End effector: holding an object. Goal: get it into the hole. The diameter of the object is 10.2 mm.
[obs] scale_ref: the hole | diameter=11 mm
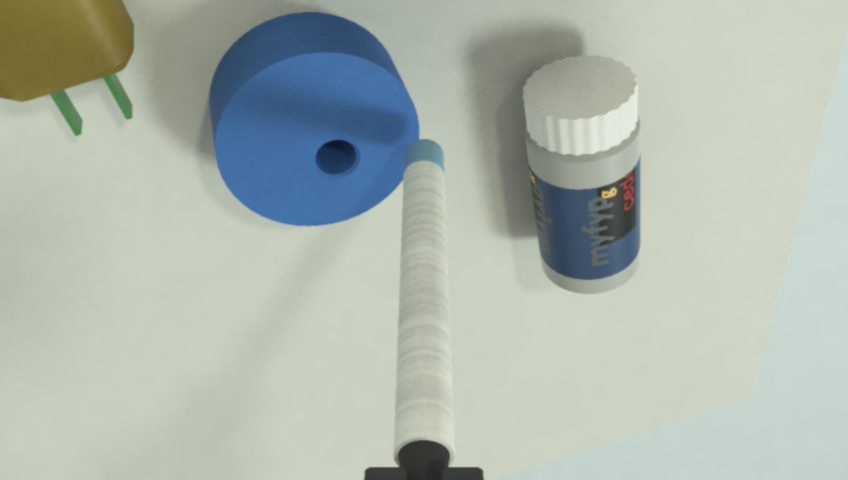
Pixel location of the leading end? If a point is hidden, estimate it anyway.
[423, 153]

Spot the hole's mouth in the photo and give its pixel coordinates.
[336, 159]

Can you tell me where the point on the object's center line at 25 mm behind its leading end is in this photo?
[423, 211]

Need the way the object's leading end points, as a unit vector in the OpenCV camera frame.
[0.00, -0.63, 0.78]

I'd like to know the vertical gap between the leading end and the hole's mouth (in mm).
8.3

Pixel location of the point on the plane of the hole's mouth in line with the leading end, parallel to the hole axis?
[415, 136]

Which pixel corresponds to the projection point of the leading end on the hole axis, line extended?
[342, 177]

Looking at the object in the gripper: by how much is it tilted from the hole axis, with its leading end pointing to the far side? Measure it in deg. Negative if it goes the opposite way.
7

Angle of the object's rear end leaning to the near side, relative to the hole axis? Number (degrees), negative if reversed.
7
